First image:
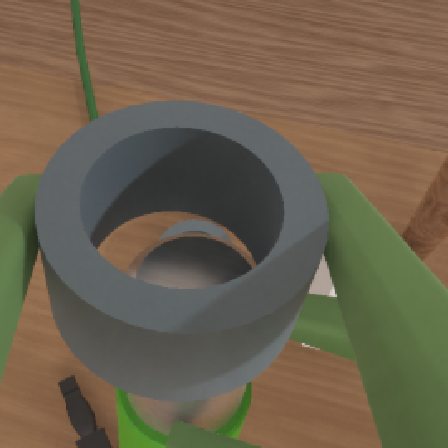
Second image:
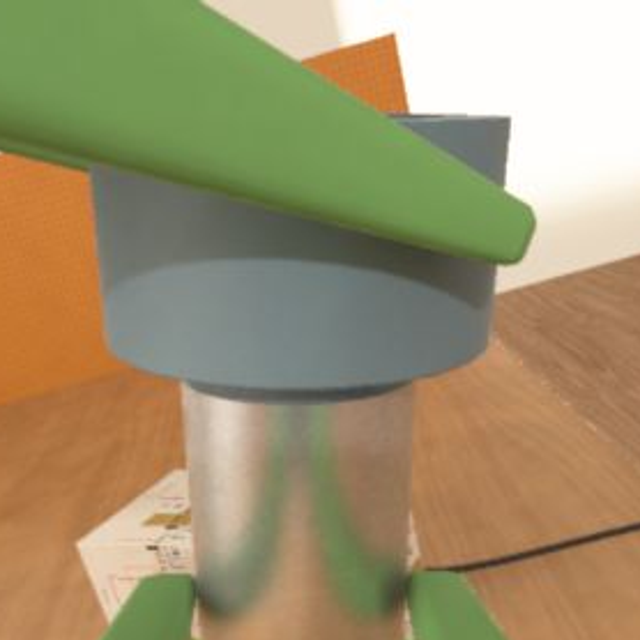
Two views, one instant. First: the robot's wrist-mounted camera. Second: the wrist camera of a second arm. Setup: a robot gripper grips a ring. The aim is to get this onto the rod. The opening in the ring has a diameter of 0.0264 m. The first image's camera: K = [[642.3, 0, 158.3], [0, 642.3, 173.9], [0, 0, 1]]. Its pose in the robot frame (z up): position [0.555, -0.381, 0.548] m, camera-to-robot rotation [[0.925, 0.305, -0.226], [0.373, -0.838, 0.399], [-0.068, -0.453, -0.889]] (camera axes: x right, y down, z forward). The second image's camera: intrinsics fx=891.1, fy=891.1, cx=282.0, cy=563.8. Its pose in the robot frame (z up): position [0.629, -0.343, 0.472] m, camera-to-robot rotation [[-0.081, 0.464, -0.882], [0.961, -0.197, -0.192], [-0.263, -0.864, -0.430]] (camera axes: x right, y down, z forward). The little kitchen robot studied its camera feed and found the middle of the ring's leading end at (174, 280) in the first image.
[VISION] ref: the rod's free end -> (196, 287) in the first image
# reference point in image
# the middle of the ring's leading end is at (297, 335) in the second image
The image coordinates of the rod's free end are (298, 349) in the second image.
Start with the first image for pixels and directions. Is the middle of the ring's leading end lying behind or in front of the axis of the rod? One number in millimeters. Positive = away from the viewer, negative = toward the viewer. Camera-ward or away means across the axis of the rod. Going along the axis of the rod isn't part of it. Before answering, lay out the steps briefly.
The first image: leading end at (174, 280), rod at (196, 287)
The second image: leading end at (297, 335), rod at (298, 349)
Let g be the gap along the axis, d the offset away from the first image's camera, and s the offset to the right in the first image
s ≈ -3.5 mm
In the first image it looks 0.6 mm out along the axis: 0.51 g + 0.86 d + 0.03 s = 0.6
In the second image it looks 1.3 mm out along the axis: 0.97 g + 0.05 d - 0.24 s = 1.3
Solving: g = 0.4 mm, d = 0.6 mm
So: 0.6

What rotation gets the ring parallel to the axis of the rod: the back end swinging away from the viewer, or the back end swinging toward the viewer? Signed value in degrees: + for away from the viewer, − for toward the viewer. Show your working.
Leading end at (174, 280)
10 mm back along its center line: (177, 242)
If it were straight, that would be at (177, 243)
The difference has a component of 0.8 px away from the viewer
At about 5.92 px/mm, that's 0.8 / 5.92 = 0.1 mm
Its back end leans asin(0.1 / 10) = 1° that way, so its leading end points toward the viewer
So: -1
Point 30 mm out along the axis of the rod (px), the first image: (215, 156)
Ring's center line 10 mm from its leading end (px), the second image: (297, 229)
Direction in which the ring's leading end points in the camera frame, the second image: [0.01, 0.88, 0.47]
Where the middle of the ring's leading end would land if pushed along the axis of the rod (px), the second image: (297, 340)
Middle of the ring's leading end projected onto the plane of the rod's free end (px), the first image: (174, 281)
